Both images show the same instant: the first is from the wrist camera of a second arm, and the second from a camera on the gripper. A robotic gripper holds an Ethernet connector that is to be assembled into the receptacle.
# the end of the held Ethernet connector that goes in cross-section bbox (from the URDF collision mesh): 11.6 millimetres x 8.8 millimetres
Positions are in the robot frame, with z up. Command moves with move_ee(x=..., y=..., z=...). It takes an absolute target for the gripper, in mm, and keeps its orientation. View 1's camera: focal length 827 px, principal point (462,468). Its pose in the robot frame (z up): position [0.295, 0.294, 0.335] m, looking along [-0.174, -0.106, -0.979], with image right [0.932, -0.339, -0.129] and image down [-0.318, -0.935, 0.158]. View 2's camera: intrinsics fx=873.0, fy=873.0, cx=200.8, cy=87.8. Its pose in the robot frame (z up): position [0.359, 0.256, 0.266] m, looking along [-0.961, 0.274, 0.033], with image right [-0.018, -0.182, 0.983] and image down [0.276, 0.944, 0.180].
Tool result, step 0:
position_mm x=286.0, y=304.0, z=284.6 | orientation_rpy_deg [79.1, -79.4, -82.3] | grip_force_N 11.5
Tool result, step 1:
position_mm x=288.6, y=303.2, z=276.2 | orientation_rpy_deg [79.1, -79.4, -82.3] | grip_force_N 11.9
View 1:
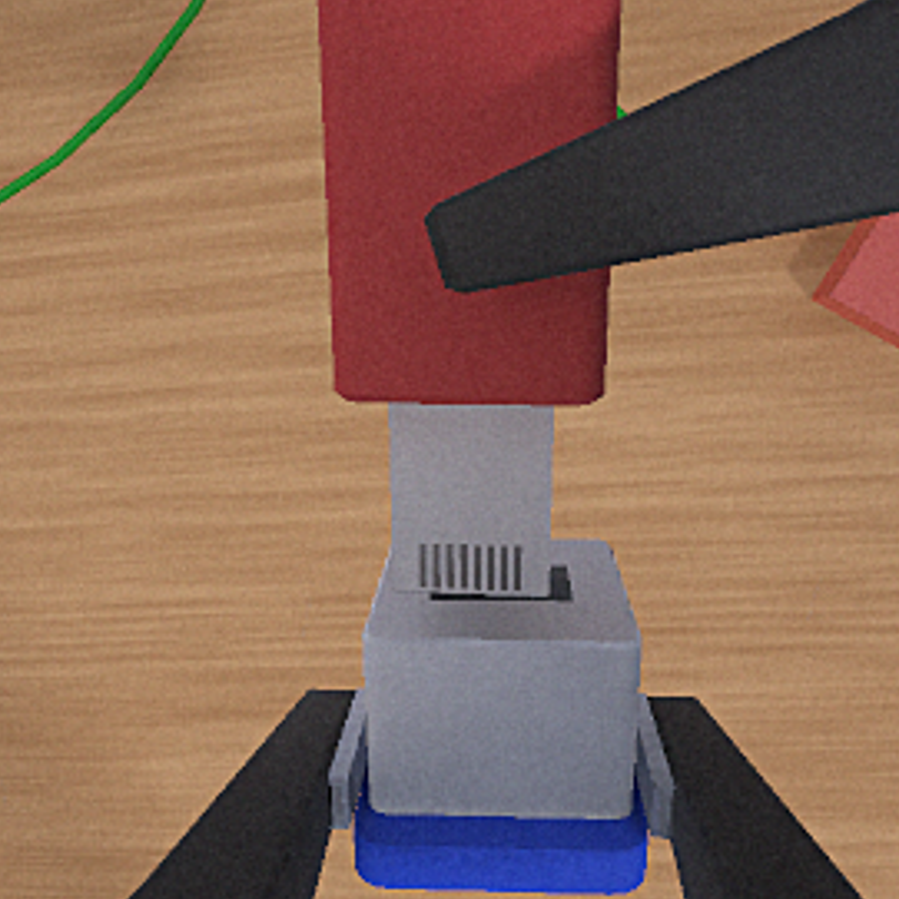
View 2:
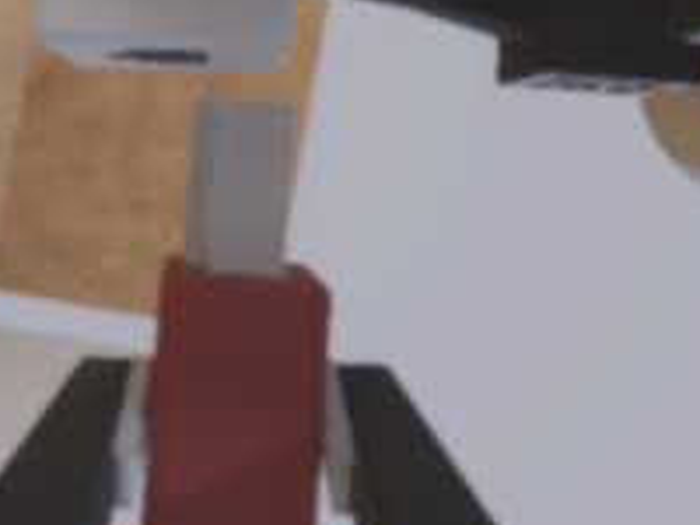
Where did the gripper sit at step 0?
x=286.0, y=304.0, z=284.6
